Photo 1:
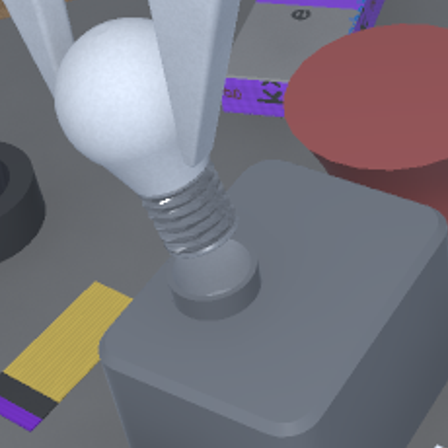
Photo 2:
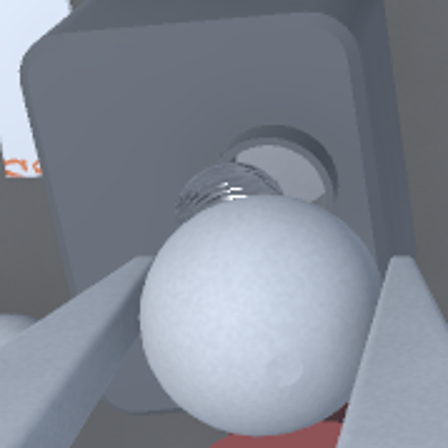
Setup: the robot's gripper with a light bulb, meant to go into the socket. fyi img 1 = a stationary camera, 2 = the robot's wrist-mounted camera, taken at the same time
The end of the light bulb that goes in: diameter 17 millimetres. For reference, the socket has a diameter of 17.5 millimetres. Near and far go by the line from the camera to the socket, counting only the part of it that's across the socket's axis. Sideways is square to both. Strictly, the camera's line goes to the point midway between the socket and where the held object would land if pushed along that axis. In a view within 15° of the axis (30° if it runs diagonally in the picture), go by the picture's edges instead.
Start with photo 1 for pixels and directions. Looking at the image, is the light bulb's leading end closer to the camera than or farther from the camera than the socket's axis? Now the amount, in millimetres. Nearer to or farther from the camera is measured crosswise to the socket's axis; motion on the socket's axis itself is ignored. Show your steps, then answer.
Photo 1: leading end at [203, 234], socket at [211, 266]
Photo 2: leading end at [230, 211], socket at [271, 196]
Let g be the gap along the axis, d the offset away from photo 1's camera, and s the offset to the right in photo 1
s ≈ -0.1 mm
In photo 1 it looks 6.8 mm out along the axis: 0.71 g + 0.71 d = 6.8
In photo 2 it looks -4.7 mm across the axis (right is positive): 0.96 d - 0.27 s = -4.7
Solving: g = 14.5 mm, d = -4.9 mm
=> 4.9 mm closer
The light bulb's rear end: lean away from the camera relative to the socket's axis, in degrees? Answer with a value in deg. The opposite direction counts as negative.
13
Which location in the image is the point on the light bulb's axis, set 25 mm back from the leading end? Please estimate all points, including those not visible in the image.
[155, 139]
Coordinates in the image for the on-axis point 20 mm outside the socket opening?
[195, 200]
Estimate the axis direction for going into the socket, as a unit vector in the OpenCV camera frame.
[0.10, 0.78, 0.61]
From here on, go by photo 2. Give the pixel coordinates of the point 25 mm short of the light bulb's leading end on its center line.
[253, 278]
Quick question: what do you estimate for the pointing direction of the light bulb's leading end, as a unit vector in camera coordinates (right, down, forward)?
[-0.34, -0.36, 0.87]
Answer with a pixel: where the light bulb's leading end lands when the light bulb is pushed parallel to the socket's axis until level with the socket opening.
[246, 177]
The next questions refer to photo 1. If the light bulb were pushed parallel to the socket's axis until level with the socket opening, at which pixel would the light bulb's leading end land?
[215, 282]
